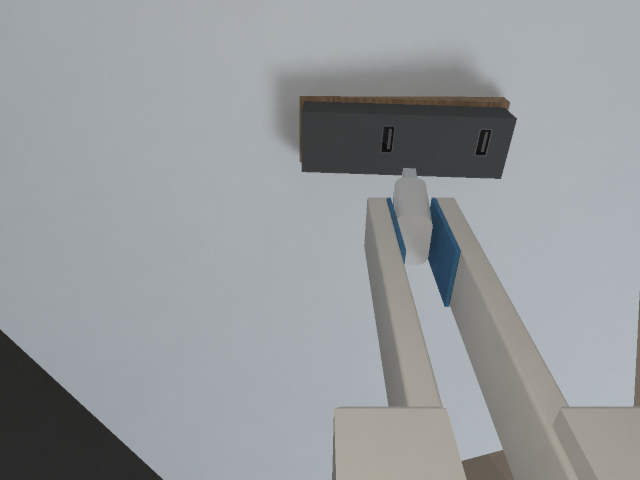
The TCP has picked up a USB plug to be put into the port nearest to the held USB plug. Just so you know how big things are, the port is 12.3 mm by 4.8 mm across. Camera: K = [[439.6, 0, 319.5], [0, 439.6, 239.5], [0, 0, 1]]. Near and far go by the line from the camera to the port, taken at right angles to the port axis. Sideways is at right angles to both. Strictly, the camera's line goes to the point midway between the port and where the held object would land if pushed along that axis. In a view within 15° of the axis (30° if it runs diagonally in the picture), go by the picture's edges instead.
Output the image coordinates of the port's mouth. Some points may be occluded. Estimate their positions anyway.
(387, 139)

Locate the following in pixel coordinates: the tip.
(407, 184)

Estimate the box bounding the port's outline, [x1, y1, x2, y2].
[381, 126, 394, 152]

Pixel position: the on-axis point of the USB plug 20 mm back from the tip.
(409, 209)

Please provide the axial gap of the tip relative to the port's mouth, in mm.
61.7

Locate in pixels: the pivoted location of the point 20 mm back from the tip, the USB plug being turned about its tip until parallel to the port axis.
(416, 213)

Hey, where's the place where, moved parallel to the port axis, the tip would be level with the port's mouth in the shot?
(389, 126)

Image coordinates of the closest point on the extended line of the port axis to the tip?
(404, 200)

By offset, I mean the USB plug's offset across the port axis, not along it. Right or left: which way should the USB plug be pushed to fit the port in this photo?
It should be pushed to the left.

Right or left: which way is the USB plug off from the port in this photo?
It's off to the right.

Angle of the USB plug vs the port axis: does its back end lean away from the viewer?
no

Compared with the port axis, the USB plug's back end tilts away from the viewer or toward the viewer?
toward

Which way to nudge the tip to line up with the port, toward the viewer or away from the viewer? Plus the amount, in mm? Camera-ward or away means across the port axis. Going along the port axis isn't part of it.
5.6 mm away

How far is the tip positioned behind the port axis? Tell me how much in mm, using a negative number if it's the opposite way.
-5.6

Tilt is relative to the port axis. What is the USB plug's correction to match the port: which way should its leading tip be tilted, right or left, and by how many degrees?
Left, 5 degrees

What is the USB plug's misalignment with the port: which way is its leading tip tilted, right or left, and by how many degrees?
Right, 5 degrees
